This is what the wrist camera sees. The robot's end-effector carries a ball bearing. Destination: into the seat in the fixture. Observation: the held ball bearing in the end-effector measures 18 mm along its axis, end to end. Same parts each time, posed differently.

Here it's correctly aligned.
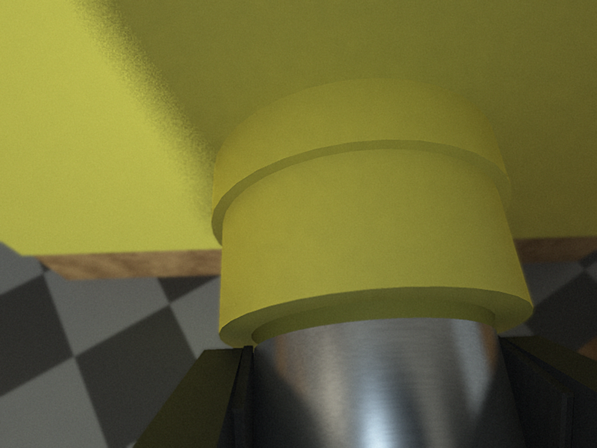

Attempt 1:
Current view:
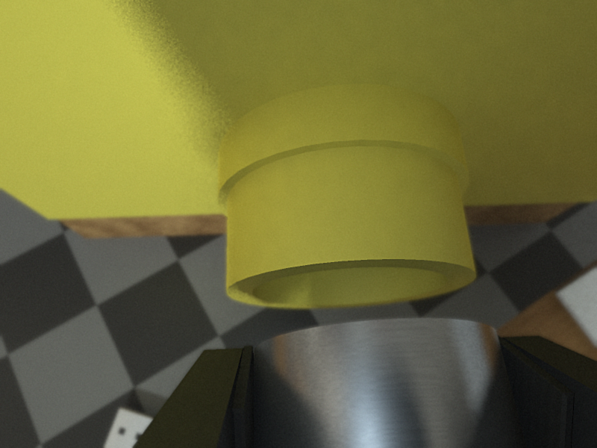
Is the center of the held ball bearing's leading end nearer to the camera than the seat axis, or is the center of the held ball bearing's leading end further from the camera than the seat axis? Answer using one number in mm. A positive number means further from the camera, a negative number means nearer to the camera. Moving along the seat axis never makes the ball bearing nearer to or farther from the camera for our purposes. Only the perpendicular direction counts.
-14
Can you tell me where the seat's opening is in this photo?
[347, 290]
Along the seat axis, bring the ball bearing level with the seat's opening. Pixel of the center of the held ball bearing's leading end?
[363, 274]

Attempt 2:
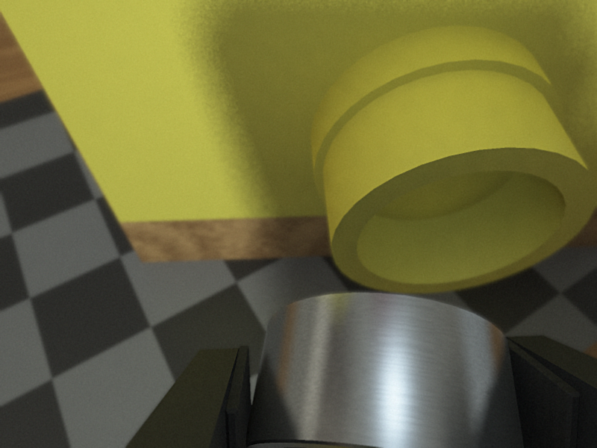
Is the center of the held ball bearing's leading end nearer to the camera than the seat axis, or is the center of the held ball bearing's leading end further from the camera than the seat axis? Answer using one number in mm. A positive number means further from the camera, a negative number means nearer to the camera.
-7
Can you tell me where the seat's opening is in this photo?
[455, 238]
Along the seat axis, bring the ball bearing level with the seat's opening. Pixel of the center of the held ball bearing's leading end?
[362, 239]

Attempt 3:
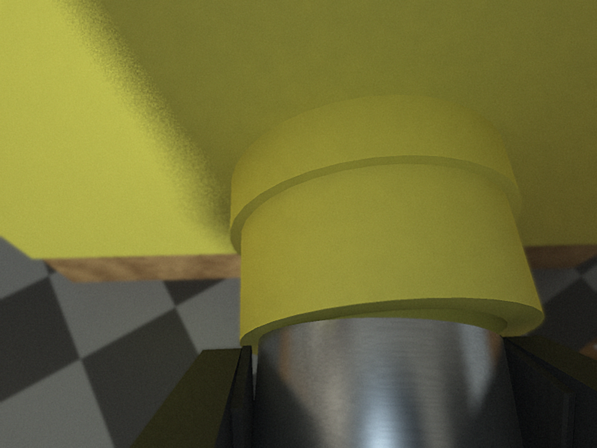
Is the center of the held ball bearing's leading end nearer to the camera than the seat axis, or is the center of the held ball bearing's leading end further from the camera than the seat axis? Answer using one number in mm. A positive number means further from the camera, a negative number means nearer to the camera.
-3
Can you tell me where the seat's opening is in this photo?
[384, 339]
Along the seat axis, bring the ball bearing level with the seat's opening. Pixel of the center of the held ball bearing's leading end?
[373, 336]

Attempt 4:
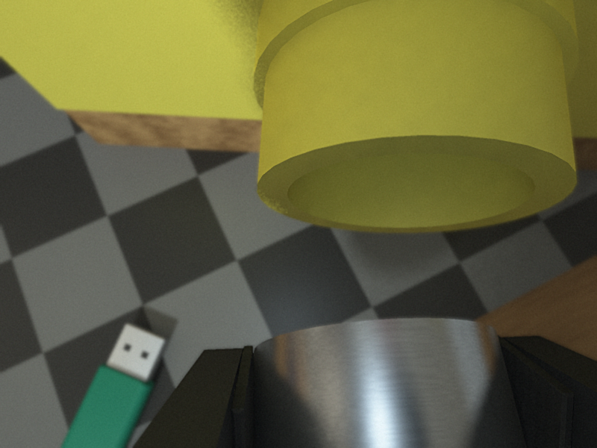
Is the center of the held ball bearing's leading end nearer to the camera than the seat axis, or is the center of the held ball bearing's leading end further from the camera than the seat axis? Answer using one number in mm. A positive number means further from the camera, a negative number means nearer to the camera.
3
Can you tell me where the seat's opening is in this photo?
[402, 200]
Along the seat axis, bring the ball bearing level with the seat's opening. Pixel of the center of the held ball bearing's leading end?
[372, 205]

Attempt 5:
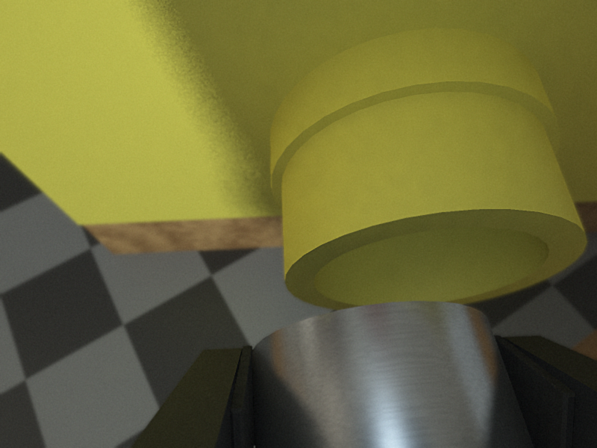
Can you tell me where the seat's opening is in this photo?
[424, 276]
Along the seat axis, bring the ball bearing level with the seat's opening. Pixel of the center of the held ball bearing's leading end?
[359, 280]

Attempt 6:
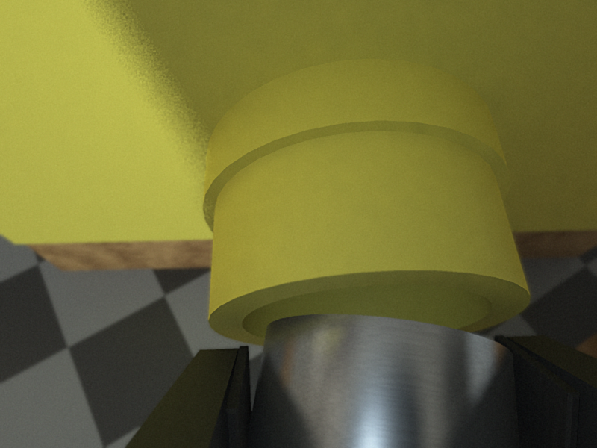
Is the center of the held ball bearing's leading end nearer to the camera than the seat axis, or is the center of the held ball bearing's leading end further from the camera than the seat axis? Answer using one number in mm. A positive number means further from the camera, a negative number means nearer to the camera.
3
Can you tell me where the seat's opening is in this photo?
[362, 322]
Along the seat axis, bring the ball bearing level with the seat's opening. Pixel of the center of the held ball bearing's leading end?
[378, 325]

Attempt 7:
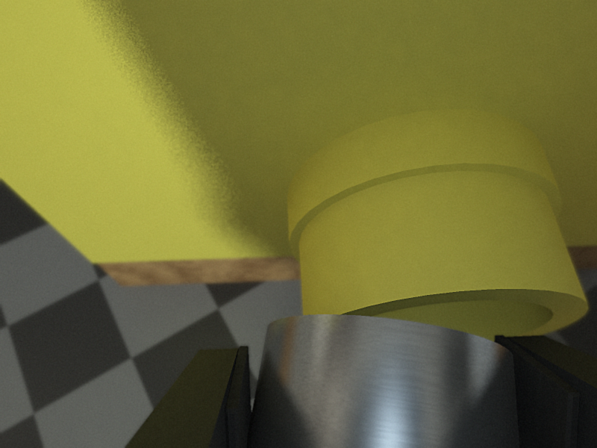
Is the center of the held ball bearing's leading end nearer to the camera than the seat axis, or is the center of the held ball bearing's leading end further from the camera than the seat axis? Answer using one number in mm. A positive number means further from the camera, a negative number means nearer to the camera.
-11
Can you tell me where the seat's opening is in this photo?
[435, 332]
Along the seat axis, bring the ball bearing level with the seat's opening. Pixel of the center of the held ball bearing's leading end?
[378, 323]
